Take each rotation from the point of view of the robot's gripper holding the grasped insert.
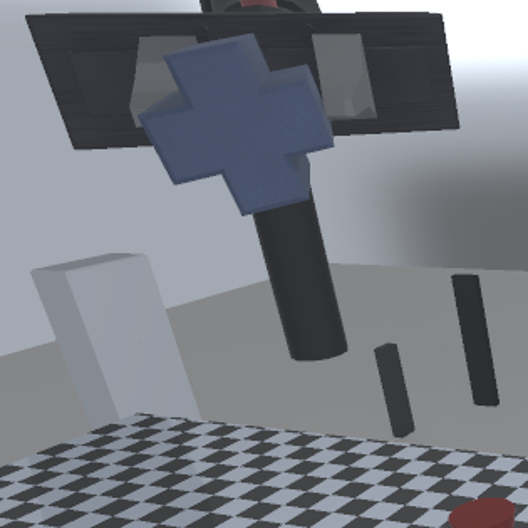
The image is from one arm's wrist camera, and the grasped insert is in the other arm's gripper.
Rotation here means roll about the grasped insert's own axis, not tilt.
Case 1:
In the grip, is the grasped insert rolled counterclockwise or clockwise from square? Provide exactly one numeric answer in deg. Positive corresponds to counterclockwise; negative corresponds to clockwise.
-10
